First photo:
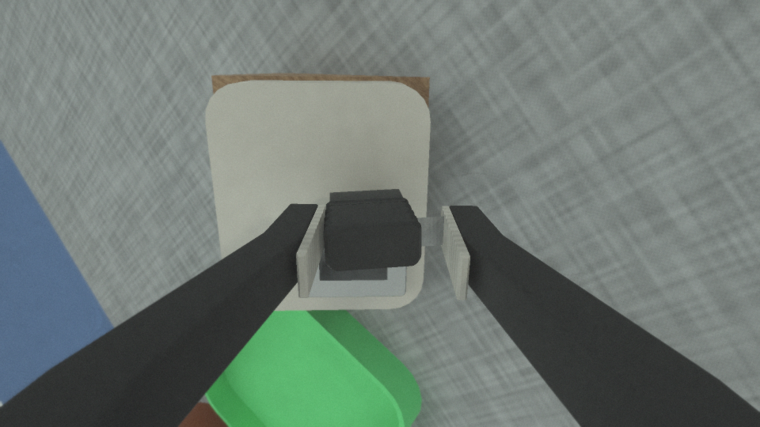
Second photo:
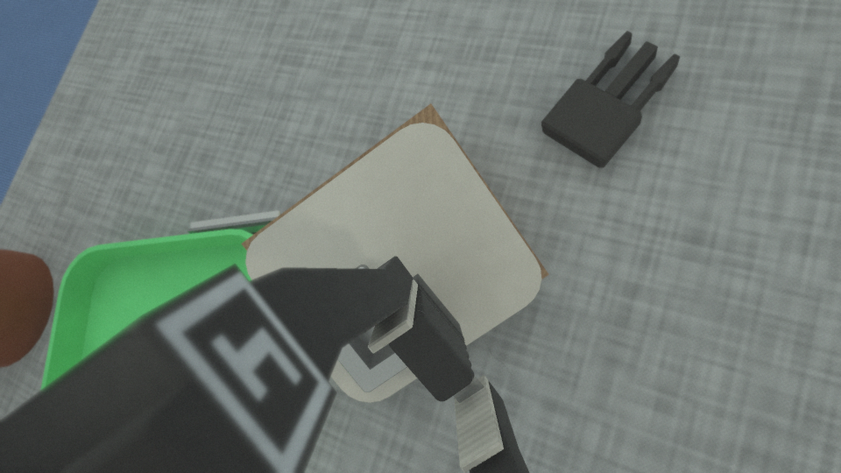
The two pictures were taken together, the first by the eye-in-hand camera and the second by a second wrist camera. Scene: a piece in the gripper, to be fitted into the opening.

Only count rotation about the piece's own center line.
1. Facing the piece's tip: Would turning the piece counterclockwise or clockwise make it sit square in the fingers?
Counterclockwise
